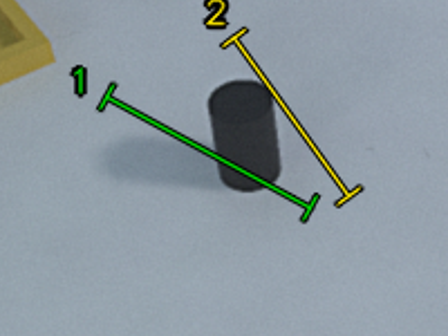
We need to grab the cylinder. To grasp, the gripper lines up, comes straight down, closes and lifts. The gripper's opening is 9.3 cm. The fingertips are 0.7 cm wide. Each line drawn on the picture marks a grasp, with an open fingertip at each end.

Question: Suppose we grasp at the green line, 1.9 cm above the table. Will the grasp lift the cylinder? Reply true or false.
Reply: false
